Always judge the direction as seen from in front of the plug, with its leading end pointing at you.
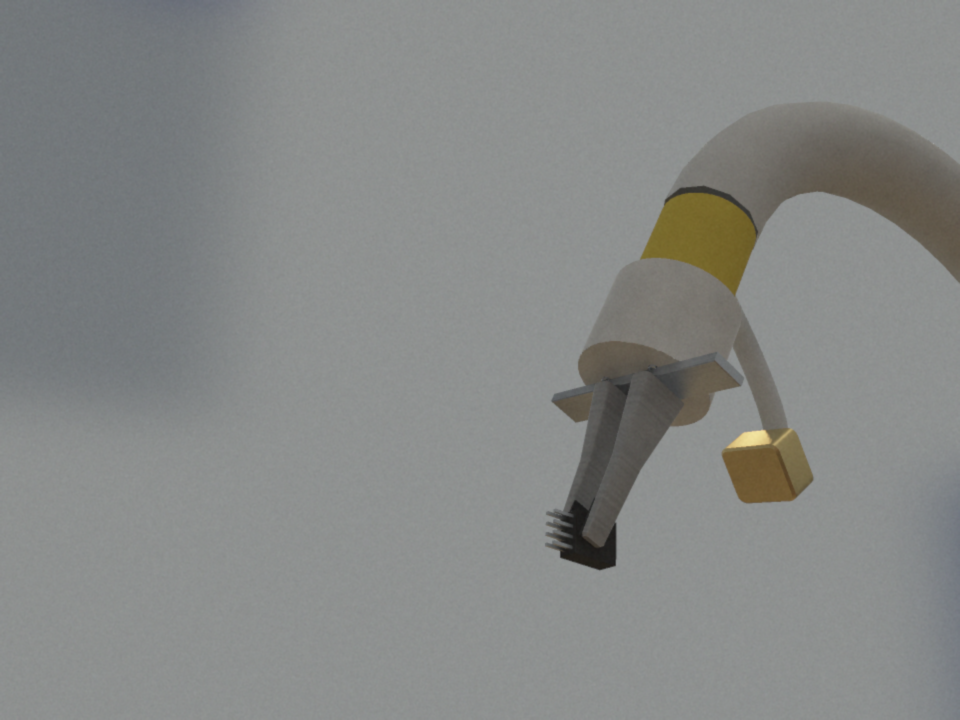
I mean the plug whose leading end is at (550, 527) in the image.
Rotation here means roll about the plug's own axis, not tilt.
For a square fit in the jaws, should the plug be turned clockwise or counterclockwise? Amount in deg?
8.7 deg clockwise
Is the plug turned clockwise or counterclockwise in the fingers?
Counterclockwise
